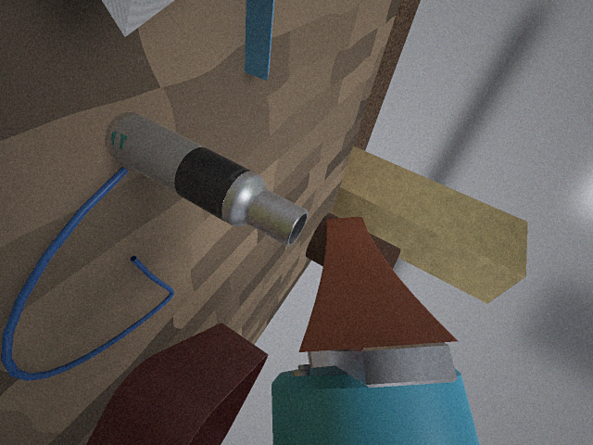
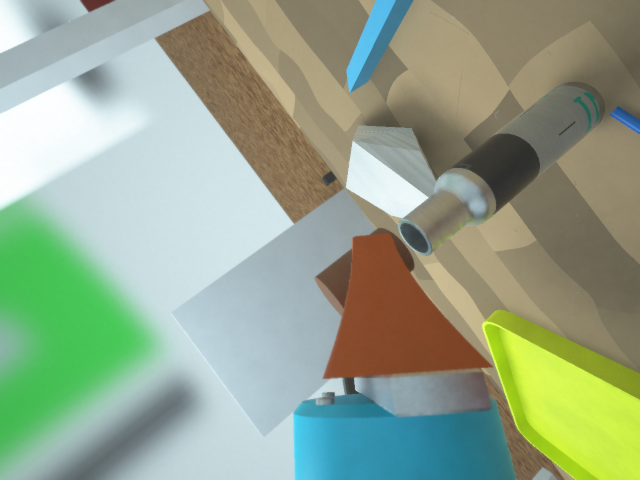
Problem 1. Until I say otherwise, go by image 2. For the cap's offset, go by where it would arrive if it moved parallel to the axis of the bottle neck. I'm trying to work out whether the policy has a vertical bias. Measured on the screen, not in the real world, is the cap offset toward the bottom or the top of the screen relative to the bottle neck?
Top

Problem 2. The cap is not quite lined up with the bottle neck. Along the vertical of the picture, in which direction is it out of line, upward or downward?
Upward

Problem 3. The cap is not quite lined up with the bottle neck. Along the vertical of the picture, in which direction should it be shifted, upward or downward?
Downward
